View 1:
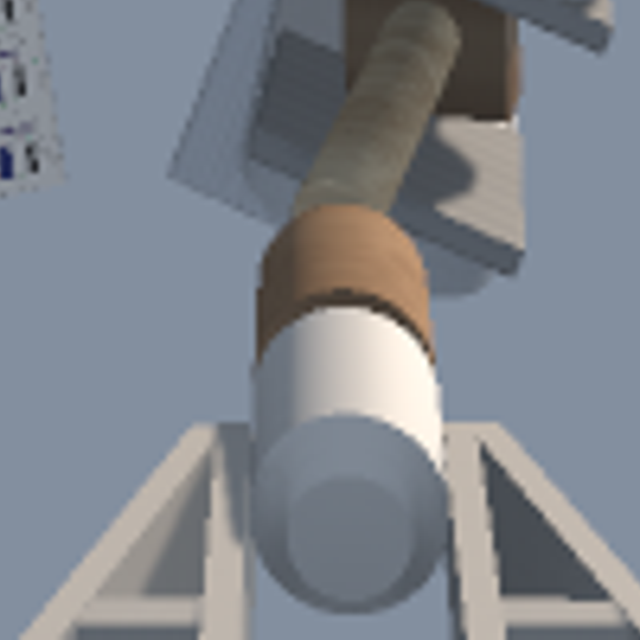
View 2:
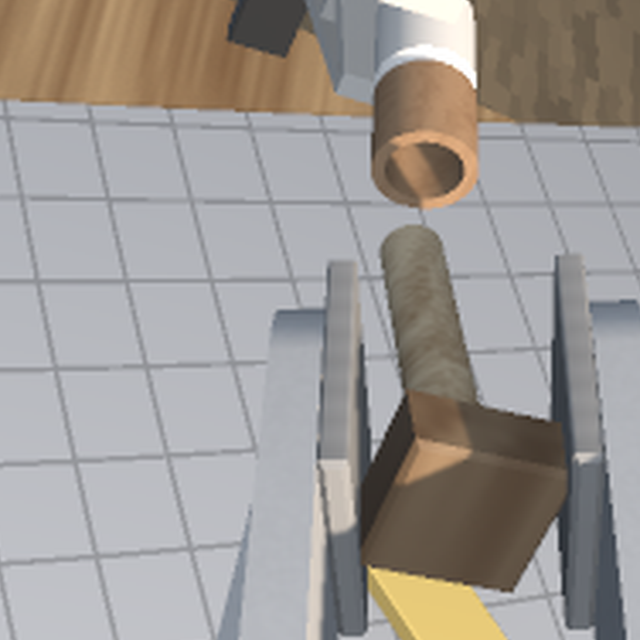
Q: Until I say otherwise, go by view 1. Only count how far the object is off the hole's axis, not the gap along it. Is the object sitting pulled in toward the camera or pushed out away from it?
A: Pushed out away from the camera, 1.1 mm.
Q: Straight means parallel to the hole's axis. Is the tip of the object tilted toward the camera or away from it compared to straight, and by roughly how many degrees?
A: Away from the camera, 2°
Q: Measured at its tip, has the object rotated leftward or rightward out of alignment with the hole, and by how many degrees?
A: Leftward, 14°
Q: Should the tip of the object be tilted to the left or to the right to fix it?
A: The tip should be tilted to the right.
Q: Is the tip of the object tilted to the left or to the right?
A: The tip is tilted to the left.
